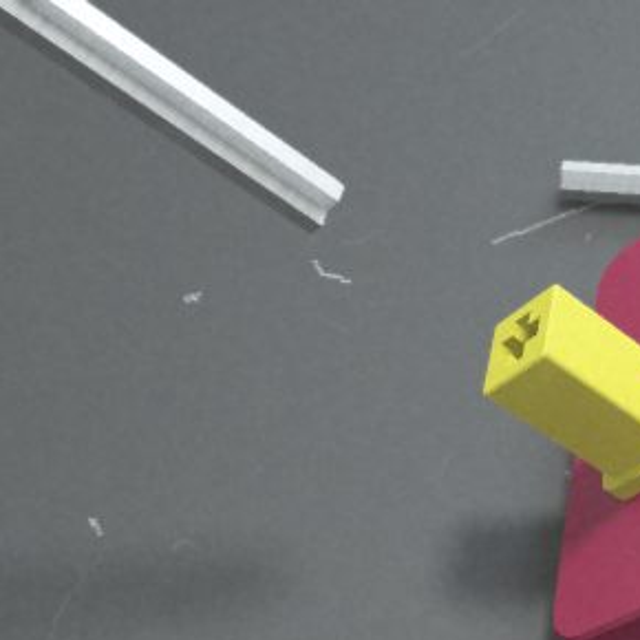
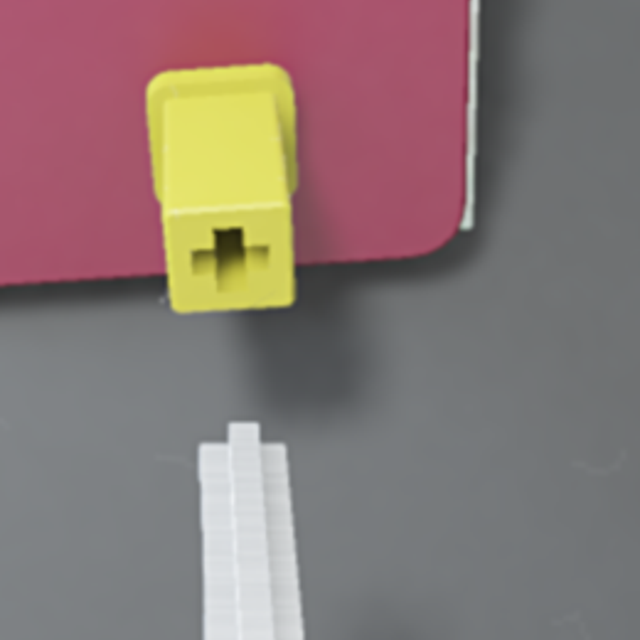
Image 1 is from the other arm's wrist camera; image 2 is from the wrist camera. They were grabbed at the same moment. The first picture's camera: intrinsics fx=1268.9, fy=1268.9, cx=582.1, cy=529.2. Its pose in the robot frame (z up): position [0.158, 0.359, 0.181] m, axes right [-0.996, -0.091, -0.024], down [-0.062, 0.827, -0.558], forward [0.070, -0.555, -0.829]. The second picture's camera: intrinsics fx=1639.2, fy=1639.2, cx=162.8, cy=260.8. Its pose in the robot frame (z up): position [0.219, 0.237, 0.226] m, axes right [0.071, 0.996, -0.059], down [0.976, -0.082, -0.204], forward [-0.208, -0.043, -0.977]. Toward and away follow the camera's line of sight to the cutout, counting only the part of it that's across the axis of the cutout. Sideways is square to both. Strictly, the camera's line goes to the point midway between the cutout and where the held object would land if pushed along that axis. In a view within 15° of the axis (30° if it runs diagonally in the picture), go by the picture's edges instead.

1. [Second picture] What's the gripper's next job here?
Turn the grasped peg 5 degrees counterclockwise, as seen from its tail end. Then guide it straight in.
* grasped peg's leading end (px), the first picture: [325, 207]
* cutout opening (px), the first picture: [518, 339]
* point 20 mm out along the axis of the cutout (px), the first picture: [407, 261]
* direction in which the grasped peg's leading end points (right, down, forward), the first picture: [0.73, 0.44, 0.52]
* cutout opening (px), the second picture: [230, 260]
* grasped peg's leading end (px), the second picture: [242, 455]
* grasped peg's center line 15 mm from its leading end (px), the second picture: [249, 566]
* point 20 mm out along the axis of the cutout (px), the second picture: [236, 368]
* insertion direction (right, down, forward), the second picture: [0.00, -0.56, 0.83]
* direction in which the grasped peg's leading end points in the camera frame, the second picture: [0.00, -0.56, 0.83]
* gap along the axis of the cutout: 33.0 mm
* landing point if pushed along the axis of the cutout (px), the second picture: [230, 263]
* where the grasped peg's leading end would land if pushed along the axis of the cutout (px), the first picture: [516, 340]

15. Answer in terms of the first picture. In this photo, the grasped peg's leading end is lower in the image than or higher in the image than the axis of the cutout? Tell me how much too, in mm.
0.3 mm lower

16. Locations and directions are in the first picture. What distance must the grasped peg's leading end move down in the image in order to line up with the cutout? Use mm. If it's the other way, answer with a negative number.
-0.3
